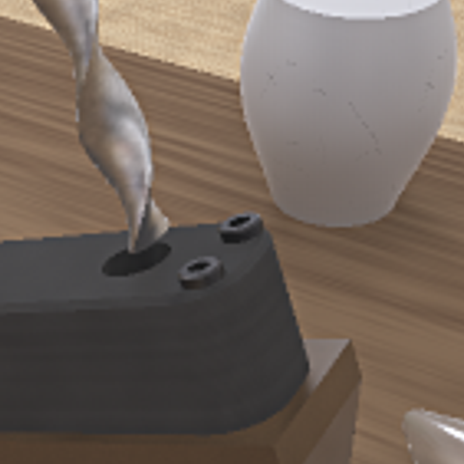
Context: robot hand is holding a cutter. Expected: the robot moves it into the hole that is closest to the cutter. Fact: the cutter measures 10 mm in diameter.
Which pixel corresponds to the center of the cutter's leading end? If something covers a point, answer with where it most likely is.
(149, 237)
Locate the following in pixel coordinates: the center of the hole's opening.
(136, 259)
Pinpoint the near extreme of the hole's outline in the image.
(140, 272)
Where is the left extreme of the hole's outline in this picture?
(102, 271)
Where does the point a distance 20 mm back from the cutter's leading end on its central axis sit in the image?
(108, 119)
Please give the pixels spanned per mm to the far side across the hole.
2.4
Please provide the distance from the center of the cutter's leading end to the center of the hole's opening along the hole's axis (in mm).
3.0 mm
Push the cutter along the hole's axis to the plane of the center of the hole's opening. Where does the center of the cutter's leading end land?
(155, 254)
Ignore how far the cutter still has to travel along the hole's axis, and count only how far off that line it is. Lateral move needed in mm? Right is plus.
-3.0 mm
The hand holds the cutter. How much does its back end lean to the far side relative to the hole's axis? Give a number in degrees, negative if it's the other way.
-2
